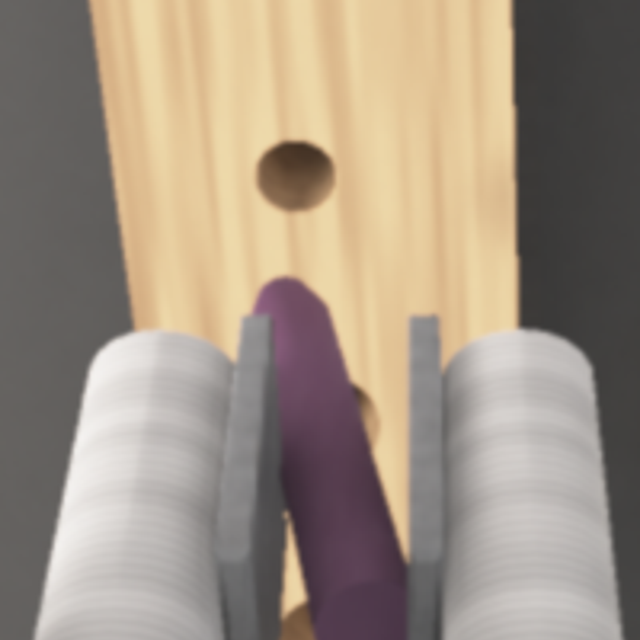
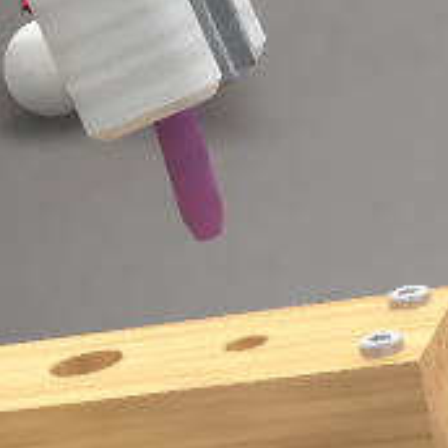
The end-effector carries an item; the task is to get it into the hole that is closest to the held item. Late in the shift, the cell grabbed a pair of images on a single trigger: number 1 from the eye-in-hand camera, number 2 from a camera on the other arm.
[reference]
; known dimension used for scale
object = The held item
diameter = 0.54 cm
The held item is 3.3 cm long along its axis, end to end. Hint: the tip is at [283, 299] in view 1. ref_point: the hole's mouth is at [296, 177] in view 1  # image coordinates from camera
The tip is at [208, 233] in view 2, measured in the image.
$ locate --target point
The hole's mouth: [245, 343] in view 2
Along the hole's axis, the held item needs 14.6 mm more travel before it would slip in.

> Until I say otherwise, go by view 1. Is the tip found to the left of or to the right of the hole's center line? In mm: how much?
0.3 mm right
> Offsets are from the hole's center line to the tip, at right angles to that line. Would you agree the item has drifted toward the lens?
No
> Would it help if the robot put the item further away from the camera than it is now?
No
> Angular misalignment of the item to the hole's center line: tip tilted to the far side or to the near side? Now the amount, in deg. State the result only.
2 deg to the far side
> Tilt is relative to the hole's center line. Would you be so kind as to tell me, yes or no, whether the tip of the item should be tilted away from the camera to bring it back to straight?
No
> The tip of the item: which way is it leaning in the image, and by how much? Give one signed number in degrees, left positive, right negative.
11°
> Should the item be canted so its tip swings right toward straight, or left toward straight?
Right
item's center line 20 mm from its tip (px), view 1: [329, 475]
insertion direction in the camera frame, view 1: [0.00, -0.44, 0.90]
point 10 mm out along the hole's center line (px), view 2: [229, 267]
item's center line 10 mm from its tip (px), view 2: [187, 162]
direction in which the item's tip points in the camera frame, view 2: [0.28, 0.83, 0.48]
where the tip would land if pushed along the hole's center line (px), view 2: [232, 344]
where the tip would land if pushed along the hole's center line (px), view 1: [297, 199]
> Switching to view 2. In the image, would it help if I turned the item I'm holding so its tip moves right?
No
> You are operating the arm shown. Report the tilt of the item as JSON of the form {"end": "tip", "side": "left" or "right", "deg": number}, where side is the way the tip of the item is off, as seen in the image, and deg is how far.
{"end": "tip", "side": "right", "deg": 4}
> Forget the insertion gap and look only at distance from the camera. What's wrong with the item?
Too far from the camera.
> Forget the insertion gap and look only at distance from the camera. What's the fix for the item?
Move it toward the camera.
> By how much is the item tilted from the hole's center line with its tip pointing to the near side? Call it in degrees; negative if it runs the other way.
-11
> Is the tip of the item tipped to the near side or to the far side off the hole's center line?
far side
